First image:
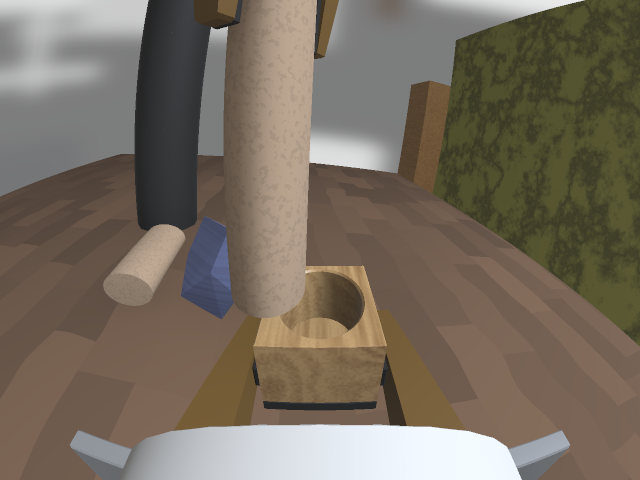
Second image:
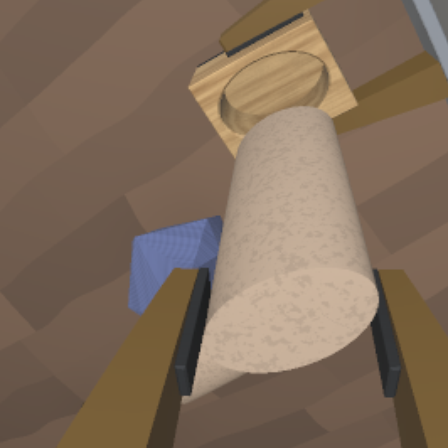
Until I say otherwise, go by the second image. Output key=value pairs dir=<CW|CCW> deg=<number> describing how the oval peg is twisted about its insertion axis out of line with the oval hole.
dir=CCW deg=2.6
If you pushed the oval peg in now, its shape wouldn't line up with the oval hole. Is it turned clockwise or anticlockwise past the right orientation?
It's turned anticlockwise past it.
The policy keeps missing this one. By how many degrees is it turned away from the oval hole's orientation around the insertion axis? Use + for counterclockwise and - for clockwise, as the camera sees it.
2.6°
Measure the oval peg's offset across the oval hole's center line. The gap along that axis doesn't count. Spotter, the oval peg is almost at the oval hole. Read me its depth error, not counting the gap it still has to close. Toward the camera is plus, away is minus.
-19 mm
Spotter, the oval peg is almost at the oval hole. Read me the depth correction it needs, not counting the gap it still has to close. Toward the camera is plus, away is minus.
+19 mm
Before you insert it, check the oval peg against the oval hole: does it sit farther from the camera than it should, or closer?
Farther
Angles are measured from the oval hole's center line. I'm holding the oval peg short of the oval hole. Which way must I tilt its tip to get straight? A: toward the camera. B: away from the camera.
A
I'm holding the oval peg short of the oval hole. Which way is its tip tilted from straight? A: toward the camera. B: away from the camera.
B
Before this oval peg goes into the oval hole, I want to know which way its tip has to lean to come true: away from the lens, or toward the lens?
Toward the lens
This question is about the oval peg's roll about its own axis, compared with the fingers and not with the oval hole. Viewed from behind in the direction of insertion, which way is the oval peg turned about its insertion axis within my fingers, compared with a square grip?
Anticlockwise
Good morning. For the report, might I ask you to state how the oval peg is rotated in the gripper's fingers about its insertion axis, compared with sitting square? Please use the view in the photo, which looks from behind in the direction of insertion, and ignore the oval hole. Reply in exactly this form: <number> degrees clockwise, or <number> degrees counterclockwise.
31.5 degrees counterclockwise
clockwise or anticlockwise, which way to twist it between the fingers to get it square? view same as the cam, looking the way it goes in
clockwise
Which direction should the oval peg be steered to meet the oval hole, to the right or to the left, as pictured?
It should be steered to the left.
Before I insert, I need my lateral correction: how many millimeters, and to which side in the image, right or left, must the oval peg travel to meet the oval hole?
3 mm, left
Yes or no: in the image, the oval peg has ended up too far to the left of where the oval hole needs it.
No
